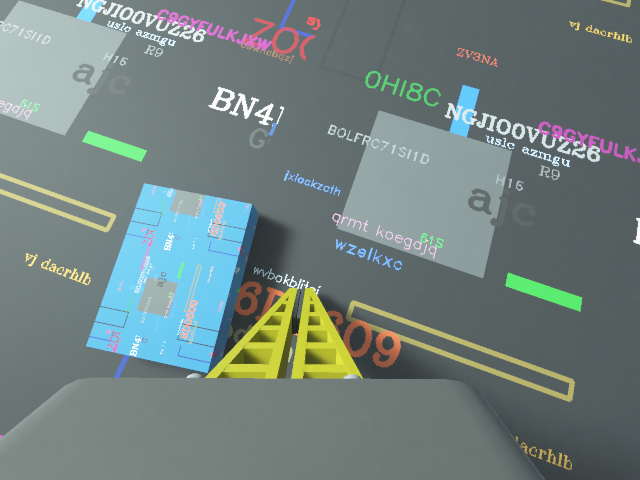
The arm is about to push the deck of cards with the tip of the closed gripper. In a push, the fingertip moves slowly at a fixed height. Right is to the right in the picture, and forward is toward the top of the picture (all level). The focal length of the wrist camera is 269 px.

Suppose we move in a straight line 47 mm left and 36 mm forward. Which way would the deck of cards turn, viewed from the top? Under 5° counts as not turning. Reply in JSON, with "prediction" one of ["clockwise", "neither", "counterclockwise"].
{"prediction": "counterclockwise"}
